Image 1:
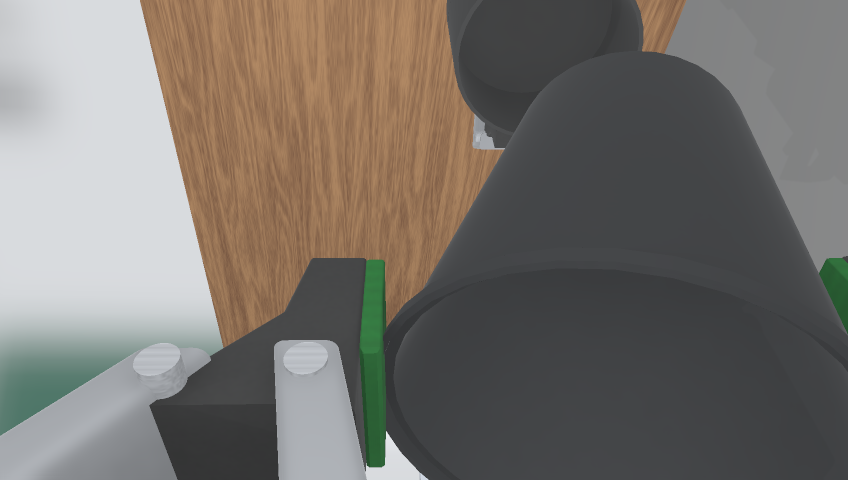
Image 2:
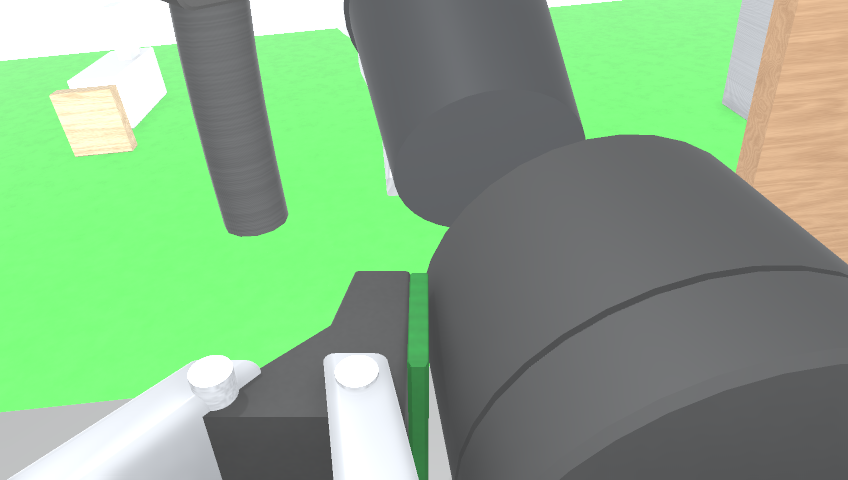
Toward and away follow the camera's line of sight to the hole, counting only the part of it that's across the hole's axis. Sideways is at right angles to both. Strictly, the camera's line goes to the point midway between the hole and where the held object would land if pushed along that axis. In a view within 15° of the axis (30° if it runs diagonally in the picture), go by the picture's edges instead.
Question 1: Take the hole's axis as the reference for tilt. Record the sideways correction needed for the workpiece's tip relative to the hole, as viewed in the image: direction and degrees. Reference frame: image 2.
Right, 9°

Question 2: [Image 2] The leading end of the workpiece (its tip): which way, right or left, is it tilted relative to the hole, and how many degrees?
Left, 9°

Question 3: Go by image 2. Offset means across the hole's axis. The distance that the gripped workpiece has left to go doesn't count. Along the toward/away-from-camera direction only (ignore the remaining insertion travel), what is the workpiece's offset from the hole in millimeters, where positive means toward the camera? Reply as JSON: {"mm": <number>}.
{"mm": -3.8}

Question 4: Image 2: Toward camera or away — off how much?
3.8 mm away from the camera.

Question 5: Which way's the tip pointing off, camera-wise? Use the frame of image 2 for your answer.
Away from the camera.

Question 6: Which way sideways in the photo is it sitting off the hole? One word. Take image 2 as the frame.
left
